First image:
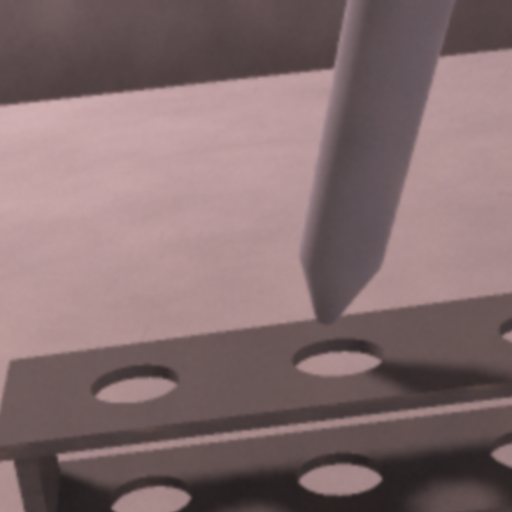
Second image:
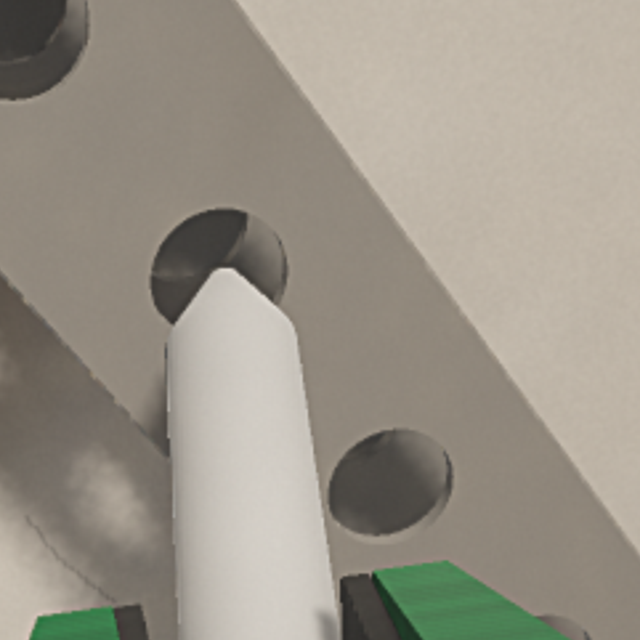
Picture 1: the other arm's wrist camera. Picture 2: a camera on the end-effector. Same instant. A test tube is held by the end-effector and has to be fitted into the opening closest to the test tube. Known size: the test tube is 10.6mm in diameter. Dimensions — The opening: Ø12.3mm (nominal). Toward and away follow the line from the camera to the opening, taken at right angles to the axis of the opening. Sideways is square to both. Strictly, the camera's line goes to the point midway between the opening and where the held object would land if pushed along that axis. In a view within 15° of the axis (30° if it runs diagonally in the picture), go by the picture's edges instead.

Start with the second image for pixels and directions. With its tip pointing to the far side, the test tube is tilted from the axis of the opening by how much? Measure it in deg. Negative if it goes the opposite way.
-12

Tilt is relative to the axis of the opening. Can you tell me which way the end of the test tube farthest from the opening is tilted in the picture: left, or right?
Left

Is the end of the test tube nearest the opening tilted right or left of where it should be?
right

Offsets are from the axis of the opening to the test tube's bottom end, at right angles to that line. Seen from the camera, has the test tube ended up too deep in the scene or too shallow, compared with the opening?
Too shallow

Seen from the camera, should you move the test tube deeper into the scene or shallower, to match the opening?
Deeper
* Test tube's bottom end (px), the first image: (325, 318)
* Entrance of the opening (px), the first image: (338, 356)
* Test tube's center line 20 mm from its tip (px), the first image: (358, 177)
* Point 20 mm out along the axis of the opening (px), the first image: (335, 205)
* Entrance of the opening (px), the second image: (219, 278)
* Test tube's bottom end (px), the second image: (224, 280)
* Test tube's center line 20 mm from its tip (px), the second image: (239, 436)
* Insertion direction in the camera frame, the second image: [-0.09, -0.50, 0.86]
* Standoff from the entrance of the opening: 5 mm
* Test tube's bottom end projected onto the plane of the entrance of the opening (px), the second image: (213, 262)
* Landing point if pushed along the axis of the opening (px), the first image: (326, 356)
